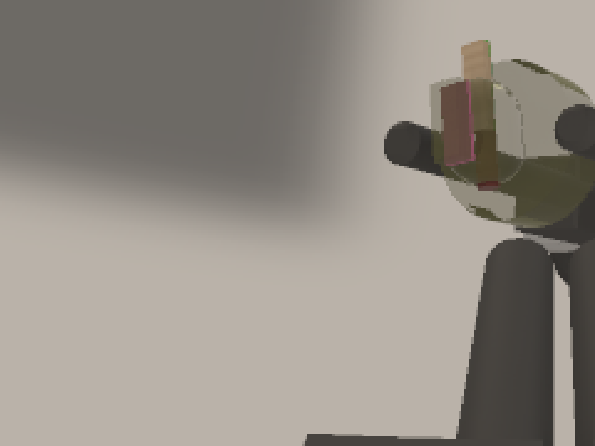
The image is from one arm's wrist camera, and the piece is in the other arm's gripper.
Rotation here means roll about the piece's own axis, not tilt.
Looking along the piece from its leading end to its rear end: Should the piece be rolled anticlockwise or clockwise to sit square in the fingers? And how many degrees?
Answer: Clockwise, 8°
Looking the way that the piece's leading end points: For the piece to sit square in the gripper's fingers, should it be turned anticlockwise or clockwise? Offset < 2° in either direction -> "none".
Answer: Anticlockwise
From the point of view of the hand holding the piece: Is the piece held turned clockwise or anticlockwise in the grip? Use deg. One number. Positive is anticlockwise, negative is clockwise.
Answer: -8
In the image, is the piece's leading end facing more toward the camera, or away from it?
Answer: Toward
